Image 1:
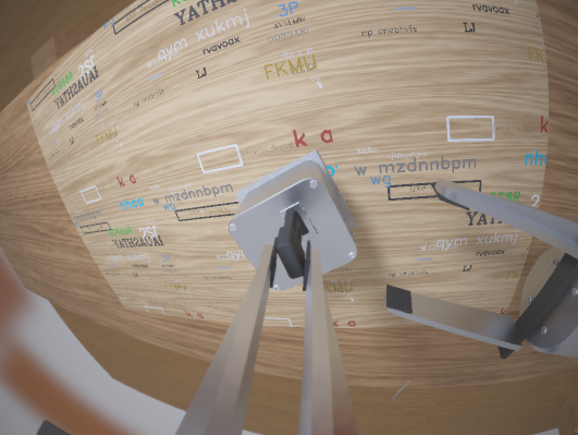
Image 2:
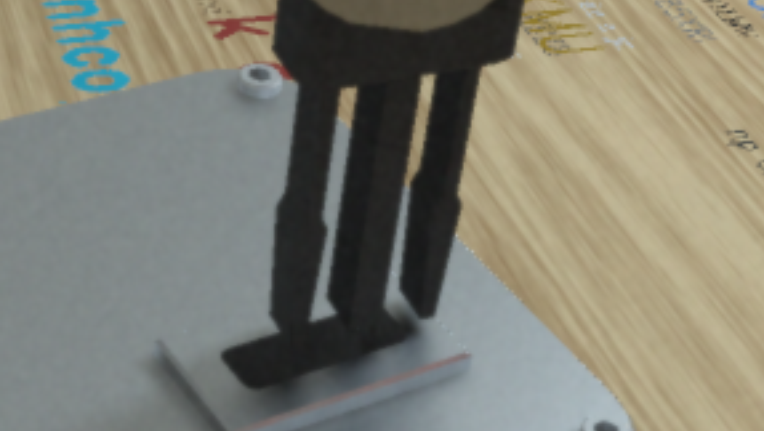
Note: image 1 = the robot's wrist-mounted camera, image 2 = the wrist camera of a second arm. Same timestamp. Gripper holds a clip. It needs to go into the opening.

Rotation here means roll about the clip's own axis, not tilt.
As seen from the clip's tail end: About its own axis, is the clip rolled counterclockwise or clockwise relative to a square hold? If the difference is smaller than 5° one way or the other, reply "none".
counterclockwise
